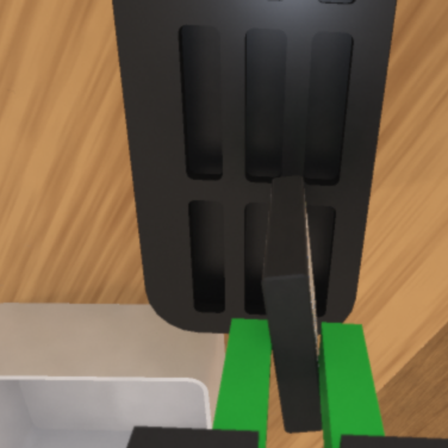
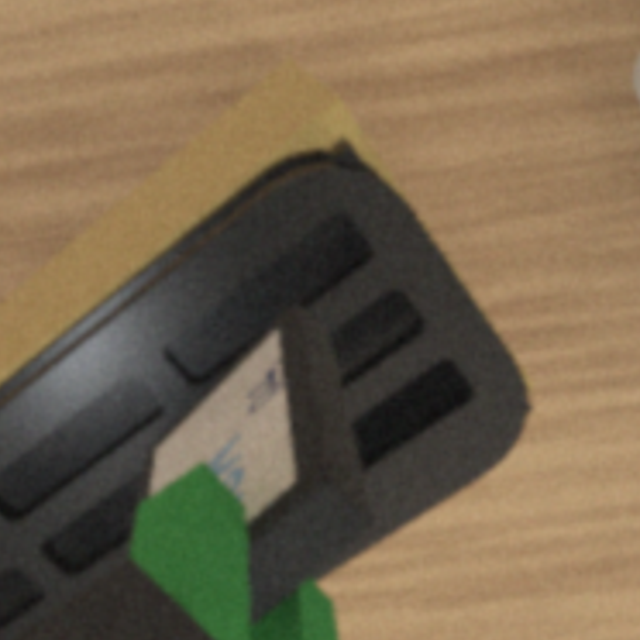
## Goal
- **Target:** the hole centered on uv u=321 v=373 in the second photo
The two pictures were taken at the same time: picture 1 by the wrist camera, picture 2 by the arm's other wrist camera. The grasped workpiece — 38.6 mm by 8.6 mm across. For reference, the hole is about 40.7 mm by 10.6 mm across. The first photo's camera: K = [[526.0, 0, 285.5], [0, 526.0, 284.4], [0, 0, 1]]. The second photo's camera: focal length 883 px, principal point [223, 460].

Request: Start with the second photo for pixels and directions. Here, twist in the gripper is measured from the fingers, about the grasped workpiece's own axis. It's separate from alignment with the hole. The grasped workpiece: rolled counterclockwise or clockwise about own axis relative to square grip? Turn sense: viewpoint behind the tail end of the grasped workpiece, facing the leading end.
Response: counterclockwise
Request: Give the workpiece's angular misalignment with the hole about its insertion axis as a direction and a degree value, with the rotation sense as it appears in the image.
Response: anticlockwise 9 deg
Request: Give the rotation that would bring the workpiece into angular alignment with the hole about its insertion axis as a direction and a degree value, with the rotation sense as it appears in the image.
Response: clockwise 9 deg
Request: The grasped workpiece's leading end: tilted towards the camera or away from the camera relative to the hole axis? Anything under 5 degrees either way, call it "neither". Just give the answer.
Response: neither
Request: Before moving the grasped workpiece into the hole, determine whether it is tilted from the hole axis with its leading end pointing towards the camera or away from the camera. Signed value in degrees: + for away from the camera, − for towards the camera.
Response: -1
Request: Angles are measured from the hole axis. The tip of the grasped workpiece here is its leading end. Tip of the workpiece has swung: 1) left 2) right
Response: 2
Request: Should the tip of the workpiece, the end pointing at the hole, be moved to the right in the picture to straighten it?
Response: No
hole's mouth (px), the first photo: [261, 262]
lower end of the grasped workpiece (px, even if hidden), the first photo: [294, 240]
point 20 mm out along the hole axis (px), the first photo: [257, 296]
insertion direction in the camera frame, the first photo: [0.01, -0.53, 0.85]
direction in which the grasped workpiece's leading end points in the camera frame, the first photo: [0.01, -0.49, 0.87]
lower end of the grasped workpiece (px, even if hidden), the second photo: [233, 394]
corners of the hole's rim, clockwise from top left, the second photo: [216, 415], [398, 283], [430, 328], [250, 454]
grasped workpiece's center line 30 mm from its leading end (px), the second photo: [233, 483]
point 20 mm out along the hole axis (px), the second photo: [335, 419]
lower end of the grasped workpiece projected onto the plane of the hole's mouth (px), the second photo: [232, 375]
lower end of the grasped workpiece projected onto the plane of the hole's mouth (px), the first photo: [294, 227]
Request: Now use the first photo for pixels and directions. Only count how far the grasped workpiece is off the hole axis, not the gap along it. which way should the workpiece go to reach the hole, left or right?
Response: left
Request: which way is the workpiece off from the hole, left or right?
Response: right
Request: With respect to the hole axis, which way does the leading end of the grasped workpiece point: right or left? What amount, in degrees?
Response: 0 degrees
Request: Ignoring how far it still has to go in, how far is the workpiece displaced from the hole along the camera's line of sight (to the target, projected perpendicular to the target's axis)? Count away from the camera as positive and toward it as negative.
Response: -13.0 mm
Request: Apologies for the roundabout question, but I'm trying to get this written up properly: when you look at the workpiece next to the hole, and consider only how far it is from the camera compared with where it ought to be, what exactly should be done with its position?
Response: Move it farther from the camera
